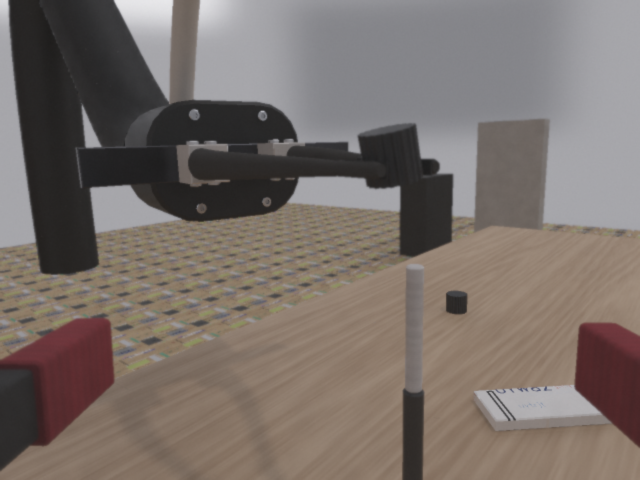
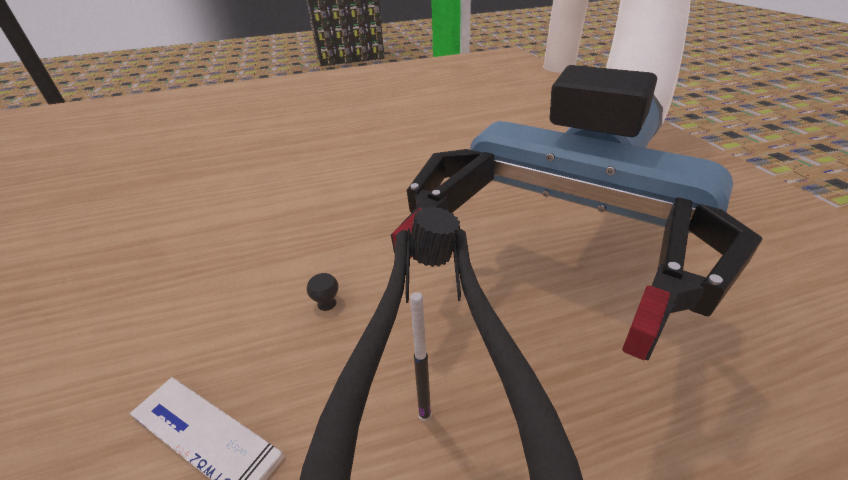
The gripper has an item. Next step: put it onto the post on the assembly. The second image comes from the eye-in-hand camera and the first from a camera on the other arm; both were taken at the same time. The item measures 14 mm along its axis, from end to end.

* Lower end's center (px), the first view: x=394, y=180
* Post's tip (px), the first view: x=414, y=265
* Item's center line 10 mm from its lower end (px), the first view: x=388, y=145
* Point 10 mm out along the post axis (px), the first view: x=415, y=232
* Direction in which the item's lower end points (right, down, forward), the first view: [0.20, 0.93, 0.31]
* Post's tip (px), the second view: x=416, y=296
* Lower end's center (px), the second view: x=429, y=251
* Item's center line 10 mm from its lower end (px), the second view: x=435, y=230
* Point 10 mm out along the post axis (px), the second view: x=415, y=278
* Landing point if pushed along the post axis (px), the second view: x=431, y=299
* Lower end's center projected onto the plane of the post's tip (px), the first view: x=394, y=267
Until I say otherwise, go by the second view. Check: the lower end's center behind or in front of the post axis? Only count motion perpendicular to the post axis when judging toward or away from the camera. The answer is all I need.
In front
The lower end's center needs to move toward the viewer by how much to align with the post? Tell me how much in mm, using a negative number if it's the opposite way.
-2
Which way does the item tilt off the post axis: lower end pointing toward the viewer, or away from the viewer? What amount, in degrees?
0°
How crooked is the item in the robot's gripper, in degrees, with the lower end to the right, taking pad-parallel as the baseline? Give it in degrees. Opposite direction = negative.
-13
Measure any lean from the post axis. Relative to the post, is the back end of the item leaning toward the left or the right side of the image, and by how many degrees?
Toward the right side, 13 degrees
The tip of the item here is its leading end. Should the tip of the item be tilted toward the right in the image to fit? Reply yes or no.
yes
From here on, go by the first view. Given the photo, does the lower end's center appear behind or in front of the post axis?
In front
